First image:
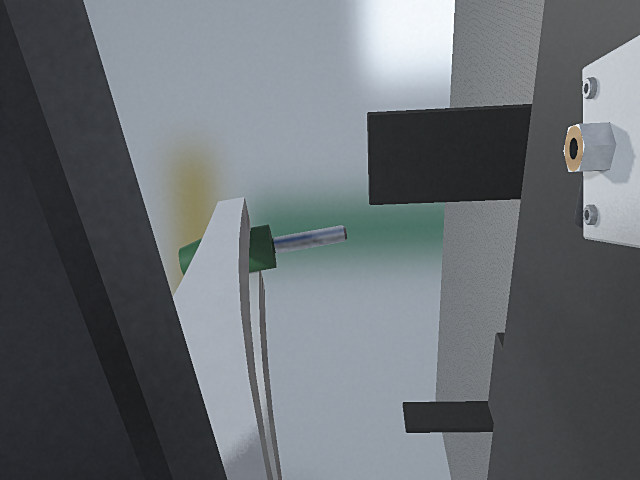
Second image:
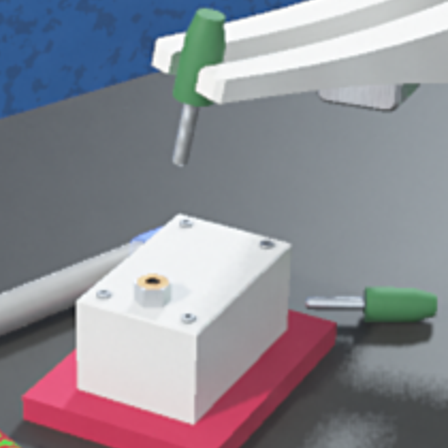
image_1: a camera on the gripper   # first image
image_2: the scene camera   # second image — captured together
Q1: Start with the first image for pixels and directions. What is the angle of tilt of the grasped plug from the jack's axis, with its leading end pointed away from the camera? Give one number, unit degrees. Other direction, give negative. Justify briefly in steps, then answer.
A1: Leading end at (346, 232)
30 mm back along its center line: (222, 255)
If it were straight, that would be at (223, 237)
The difference has a component of 3.3 px towards the camera
At about 1.08 px/mm, that's 3.3 / 1.08 = 3.1 mm
Its rear end leans asin(3.1 / 30) = 6° that way, so its leading end points away from the camera
=> 6
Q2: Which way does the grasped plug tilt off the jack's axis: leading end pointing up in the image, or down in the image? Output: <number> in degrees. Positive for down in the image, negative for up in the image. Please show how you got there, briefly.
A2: Leading end at (346, 232)
30 mm back along its center line: (222, 255)
If it were straight, that would be at (223, 237)
The difference has a component of 16.8 px down in the image
At about 4.12 px/mm, that's 16.8 / 4.12 = 4.1 mm
Its rear end leans asin(4.1 / 30) = 8° that way, so its leading end points up in the image
=> -8
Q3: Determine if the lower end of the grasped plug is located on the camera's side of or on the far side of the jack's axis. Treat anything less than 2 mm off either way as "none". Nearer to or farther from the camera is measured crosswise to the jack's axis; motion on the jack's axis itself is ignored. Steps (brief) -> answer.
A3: The first image: leading end at (346, 232), jack at (573, 148)
The second image: leading end at (179, 163), jack at (152, 281)
Let g be the gap along the axis, d the offset away from the first image's camera, and s the offset downward in the first image
s ≈ 16.4 mm
In the first image it looks 49.1 mm out along the axis: 0.93 g + 0.36 d - 0.03 s = 49.1
In the second image it looks 29.6 mm out along the axis: 0.87 g - 0.43 d - 0.23 s = 29.6
Solving: g = 46.8 mm, d = 17.0 mm
=> far side
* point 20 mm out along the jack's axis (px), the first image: (472, 153)
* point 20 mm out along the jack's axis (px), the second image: (153, 216)
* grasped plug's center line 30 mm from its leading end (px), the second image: (203, 52)
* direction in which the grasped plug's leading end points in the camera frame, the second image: [-0.18, 0.82, 0.54]
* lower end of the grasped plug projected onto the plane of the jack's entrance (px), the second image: (175, 323)
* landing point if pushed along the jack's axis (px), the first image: (544, 225)
